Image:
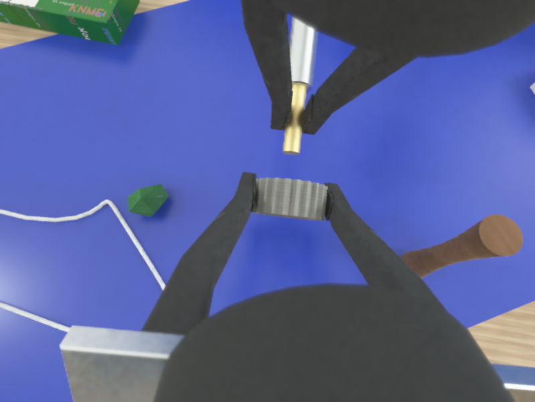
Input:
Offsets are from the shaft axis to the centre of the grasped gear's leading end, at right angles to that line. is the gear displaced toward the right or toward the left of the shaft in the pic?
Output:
toward the right

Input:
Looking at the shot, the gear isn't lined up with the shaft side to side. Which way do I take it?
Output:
Left
